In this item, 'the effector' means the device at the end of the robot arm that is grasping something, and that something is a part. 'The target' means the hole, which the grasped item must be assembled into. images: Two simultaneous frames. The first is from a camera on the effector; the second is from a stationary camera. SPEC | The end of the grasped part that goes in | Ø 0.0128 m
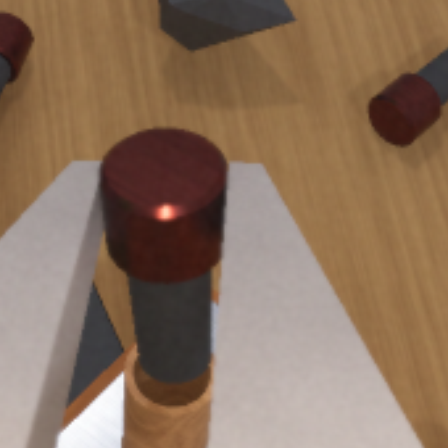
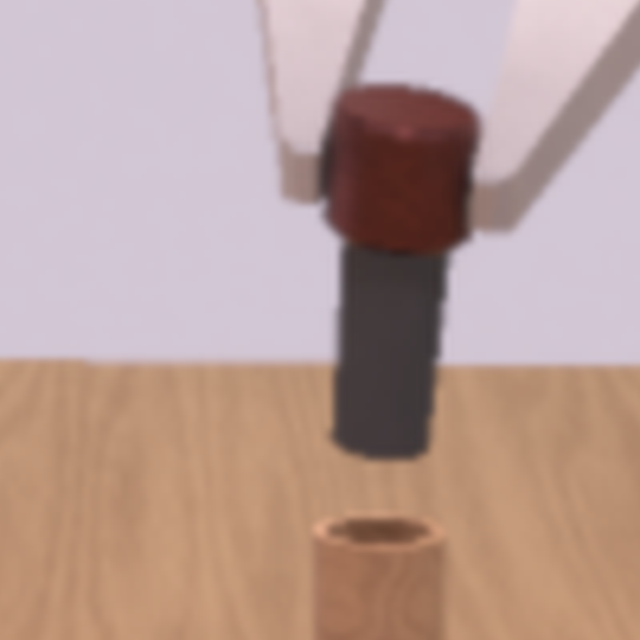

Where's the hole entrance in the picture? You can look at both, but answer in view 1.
(172, 372)
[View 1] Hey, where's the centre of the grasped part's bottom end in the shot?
(175, 353)
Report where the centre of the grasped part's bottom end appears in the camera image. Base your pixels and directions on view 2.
(380, 442)
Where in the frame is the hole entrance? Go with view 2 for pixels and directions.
(379, 531)
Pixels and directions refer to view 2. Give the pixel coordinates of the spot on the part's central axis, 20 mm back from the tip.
(393, 285)
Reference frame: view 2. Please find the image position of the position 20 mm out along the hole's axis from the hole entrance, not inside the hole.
(378, 368)
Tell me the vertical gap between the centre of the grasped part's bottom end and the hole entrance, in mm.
10
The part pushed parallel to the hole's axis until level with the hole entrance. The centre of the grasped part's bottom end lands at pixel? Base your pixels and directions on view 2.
(381, 526)
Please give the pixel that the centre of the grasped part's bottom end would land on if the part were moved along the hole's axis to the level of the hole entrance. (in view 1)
(172, 384)
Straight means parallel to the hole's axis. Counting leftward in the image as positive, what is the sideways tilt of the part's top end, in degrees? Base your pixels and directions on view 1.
6°
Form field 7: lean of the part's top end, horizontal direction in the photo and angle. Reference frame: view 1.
Left, 6°
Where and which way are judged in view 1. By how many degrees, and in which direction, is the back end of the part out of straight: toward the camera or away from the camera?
8°, away from the camera
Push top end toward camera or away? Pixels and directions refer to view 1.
toward
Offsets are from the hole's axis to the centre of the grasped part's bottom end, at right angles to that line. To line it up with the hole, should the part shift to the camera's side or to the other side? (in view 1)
the other side
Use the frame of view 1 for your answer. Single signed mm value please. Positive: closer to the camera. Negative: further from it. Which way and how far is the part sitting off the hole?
2
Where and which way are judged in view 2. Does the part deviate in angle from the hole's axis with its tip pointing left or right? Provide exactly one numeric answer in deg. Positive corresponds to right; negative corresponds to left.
-5
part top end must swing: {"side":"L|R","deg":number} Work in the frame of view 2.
{"side":"L","deg":5}
